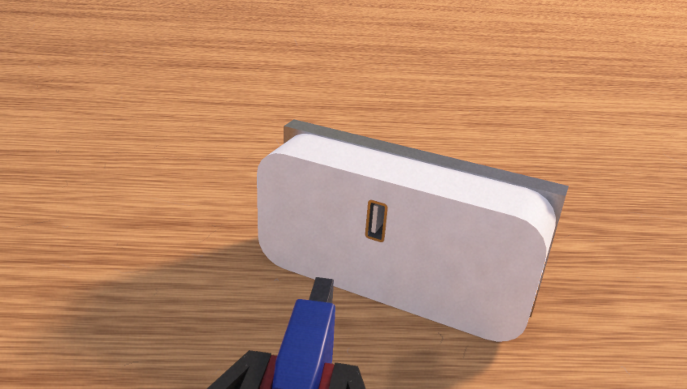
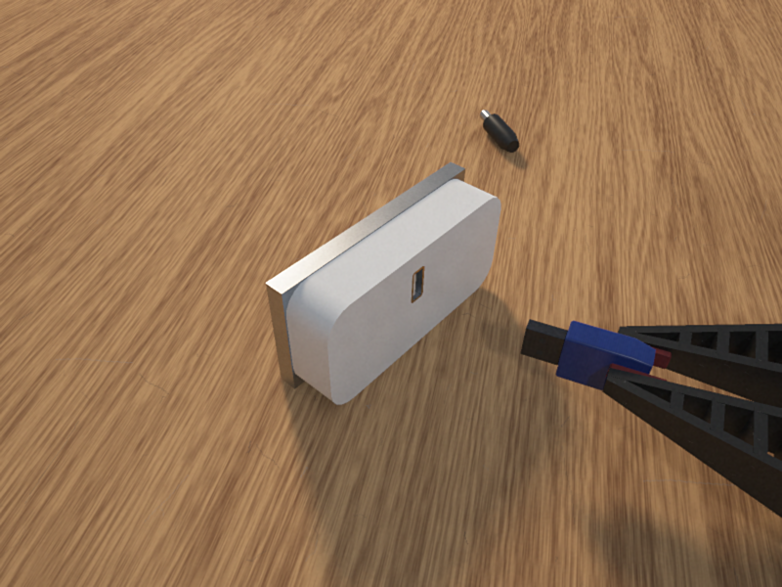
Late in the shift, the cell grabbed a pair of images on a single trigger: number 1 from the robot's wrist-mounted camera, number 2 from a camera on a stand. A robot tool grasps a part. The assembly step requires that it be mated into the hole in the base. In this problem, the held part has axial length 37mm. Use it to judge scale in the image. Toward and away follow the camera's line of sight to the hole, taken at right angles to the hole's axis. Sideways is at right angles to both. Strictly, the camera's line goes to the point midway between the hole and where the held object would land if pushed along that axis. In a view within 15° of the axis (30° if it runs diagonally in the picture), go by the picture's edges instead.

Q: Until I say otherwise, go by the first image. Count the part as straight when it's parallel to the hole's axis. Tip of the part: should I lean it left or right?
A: Right.
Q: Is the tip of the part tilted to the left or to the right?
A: The tip is tilted to the left.
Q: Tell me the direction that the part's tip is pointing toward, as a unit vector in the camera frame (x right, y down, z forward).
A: [0.15, -0.48, 0.87]
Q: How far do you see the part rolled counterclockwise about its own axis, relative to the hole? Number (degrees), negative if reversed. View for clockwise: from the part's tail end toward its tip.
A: +1
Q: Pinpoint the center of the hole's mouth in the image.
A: [376, 221]
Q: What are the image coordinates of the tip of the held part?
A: [323, 296]
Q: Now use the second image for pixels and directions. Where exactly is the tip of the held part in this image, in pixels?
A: [524, 336]
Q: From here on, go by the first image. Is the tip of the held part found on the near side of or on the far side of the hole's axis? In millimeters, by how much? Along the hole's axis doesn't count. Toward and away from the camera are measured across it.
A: near side, 2.2 mm
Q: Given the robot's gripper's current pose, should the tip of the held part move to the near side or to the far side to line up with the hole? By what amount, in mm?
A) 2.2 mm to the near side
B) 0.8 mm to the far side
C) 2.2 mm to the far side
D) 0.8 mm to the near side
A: C
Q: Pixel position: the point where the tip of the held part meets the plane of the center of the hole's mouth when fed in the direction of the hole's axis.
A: [384, 221]
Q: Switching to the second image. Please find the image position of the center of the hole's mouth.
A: [417, 284]
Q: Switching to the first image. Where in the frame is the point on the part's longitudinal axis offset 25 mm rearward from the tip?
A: [303, 371]
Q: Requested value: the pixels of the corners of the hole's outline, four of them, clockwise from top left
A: [370, 202], [385, 206], [381, 240], [367, 235]
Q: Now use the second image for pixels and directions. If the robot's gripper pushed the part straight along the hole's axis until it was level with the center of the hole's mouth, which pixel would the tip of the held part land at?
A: [422, 278]
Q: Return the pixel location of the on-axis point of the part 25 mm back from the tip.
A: [606, 361]
